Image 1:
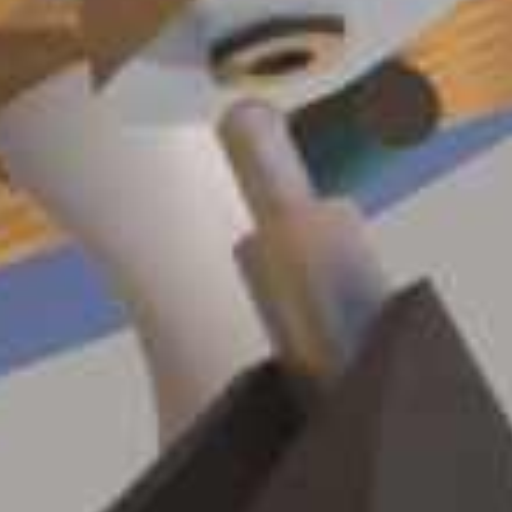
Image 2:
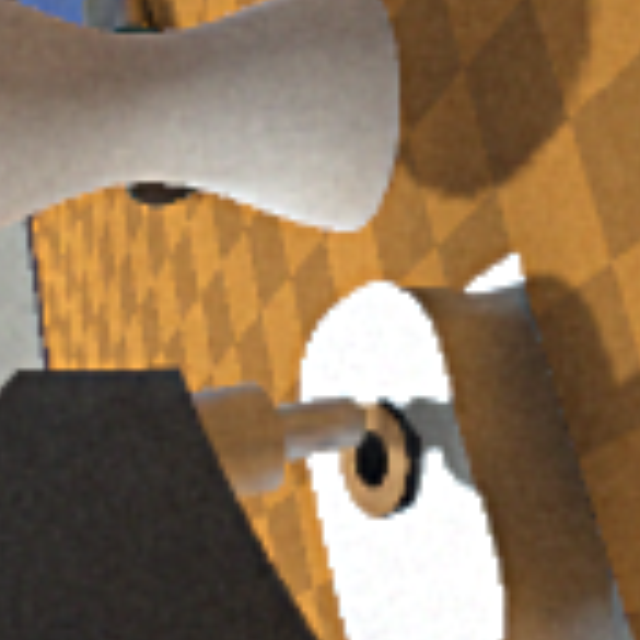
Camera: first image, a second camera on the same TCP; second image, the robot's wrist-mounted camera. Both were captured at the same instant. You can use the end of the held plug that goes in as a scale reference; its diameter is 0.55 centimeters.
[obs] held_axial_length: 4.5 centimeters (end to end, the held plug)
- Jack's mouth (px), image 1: [280, 63]
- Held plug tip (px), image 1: [241, 109]
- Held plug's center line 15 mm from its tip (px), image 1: [313, 274]
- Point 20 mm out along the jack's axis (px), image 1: [338, 300]
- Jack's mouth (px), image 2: [371, 459]
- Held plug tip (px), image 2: [355, 418]
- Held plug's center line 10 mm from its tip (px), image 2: [267, 435]
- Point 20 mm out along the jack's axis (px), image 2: [195, 462]
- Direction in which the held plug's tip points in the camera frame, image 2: [0.93, -0.12, 0.34]
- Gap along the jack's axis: 0.26 cm
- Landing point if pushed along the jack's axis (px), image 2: [377, 418]
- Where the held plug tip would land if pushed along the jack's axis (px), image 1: [234, 80]
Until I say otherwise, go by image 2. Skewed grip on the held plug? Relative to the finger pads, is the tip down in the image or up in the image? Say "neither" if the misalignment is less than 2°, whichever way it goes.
neither
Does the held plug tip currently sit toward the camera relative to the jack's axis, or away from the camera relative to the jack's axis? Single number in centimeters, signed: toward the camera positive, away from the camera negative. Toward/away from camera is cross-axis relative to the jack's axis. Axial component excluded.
0.12
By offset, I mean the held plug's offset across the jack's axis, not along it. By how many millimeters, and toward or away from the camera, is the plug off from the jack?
1.2 mm toward the camera.
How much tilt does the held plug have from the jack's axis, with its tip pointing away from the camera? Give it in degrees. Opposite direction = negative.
-3.6
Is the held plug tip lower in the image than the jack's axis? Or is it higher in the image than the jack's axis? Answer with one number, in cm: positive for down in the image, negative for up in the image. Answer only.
-0.40
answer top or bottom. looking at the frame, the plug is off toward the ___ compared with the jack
top
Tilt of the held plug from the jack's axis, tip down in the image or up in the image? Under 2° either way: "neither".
Up
